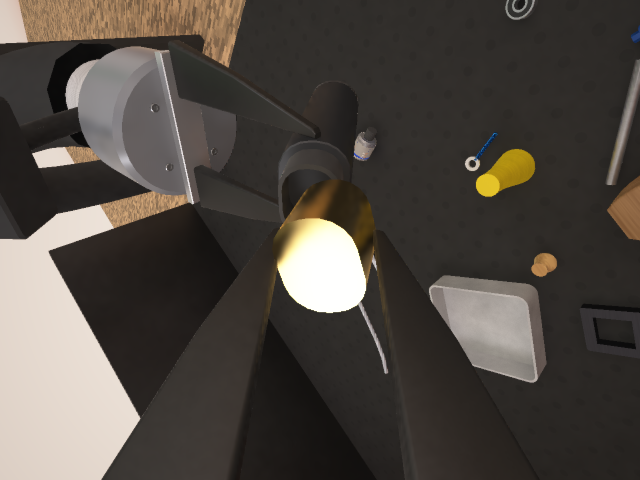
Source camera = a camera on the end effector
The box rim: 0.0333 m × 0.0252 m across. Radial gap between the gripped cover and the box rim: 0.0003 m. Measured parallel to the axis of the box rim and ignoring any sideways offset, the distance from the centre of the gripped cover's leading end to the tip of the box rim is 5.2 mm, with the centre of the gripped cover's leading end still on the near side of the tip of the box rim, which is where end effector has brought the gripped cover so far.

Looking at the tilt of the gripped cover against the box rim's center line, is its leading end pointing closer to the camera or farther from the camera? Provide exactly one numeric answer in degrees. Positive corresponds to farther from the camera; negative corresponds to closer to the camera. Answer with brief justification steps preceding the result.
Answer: Leading end at (338, 222)
30 mm back along its center line: (320, 265)
If it were straight, that would be at (331, 271)
The difference has a component of 3.2 px closer to the camera
At about 2.34 px/mm, that's 3.2 / 2.34 = 1.4 mm
Its back end leans asin(1.4 / 30) = 3° that way, so its leading end points farther from the camera
=> 3
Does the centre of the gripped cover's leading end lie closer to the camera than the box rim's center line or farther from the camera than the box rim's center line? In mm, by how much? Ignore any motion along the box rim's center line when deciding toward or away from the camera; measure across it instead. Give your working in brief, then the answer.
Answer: Leading end at (338, 222), box rim at (309, 203)
Gap along the axis ≈ 5.2 mm
Pushed straight on, it lands at (338, 216)
Its miss has a component of 7.0 px farther from the camera
Scale that way ≈ 2.13 px/mm
Offset = 7.0 / 2.13 = 3.3 mm
=> farther, 3.3 mm
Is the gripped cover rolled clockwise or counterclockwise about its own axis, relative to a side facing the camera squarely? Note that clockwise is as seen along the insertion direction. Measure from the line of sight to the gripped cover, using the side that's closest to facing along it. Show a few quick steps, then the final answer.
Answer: Across its leading end, its midline runs from (305, 227) to (373, 217)
Square to the camera, that would run from (305, 209) to (371, 236)
So it's rolled about 35° counterclockwise
=> counterclockwise
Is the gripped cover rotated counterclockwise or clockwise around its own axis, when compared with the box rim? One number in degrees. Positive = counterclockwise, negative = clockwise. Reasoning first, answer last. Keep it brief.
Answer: Across its leading end, its midline runs from (305, 227) to (373, 217)
Matched to the box rim, that would run from (303, 218) to (374, 227)
So it's rolled about 18° counterclockwise
=> 18
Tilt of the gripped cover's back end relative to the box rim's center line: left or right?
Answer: left
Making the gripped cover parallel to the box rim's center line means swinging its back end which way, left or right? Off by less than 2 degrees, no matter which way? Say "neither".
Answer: right
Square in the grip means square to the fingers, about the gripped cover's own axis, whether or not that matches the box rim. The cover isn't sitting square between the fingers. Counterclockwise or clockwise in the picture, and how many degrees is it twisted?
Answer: Counterclockwise, 17°
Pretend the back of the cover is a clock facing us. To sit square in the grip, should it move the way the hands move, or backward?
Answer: It should move the way the hands move, 17°.
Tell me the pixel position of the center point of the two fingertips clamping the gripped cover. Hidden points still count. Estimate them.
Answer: (327, 232)
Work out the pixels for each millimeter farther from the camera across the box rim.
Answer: 2.2
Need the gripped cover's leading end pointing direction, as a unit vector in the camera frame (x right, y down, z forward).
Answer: [0.24, -0.51, 0.83]
